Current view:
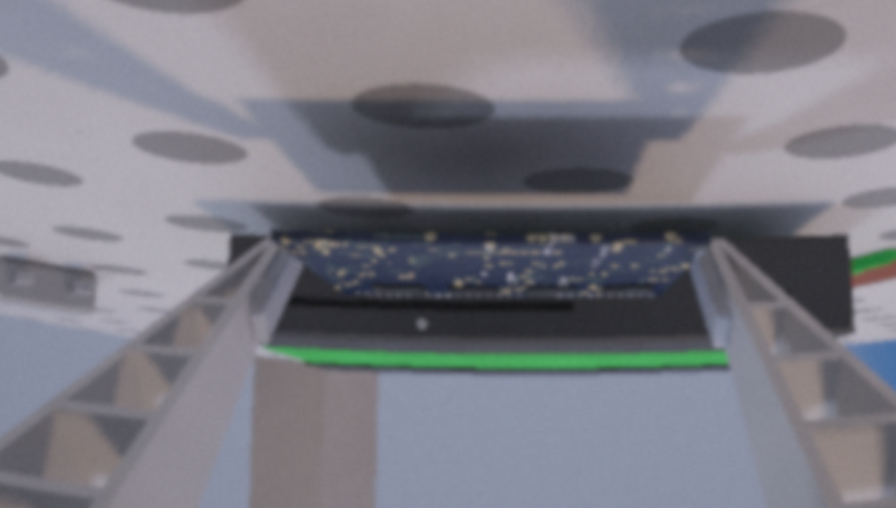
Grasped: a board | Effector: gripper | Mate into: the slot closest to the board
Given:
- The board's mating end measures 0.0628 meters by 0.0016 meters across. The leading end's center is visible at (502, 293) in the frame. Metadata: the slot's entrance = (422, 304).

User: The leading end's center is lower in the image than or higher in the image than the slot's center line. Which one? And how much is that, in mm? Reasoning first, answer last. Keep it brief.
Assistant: Leading end at (502, 293), slot at (422, 304)
Gap along the axis ≈ 11.1 mm
Pushed straight in, it lands at (503, 300)
Its miss has a component of 6.0 px toward the top of the picture
Scale that way ≈ 4.67 px/mm
Offset = 6.0 / 4.67 = 1.3 mm
Answer: 1.3 mm higher

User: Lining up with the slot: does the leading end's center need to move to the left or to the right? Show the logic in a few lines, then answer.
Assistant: Leading end at (502, 293), slot at (422, 304)
Gap along the axis ≈ 11.1 mm
Pushed straight in, it lands at (503, 300)
Its miss has a component of 81.2 px to the right
Scale that way ≈ 4.75 px/mm
Offset = 81.2 / 4.75 = 17.1 mm
Answer: left

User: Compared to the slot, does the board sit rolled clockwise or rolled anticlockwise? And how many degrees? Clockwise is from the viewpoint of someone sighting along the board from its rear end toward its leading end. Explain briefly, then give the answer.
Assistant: Across its leading end, its midline runs from (352, 290) to (654, 292)
Matched to the slot, that would run from (352, 290) to (654, 292)
So it's rolled about 0°
Answer: 0 degrees

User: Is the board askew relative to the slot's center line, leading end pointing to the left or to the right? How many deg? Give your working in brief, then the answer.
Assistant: Leading end at (502, 293)
50 mm back along its center line: (491, 250)
If it were straight, that would be at (494, 250)
The difference has a component of 2.4 px to the left
At about 6.7 px/mm, that's 2.4 / 6.7 = 0.4 mm
Its rear end leans asin(0.4 / 50) = 0° that way
Answer: 0 degrees
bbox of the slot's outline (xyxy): [277, 294, 572, 311]
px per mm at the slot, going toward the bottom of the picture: 4.7
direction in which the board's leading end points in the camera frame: [0.00, 0.38, 0.93]
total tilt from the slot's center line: 0 degrees
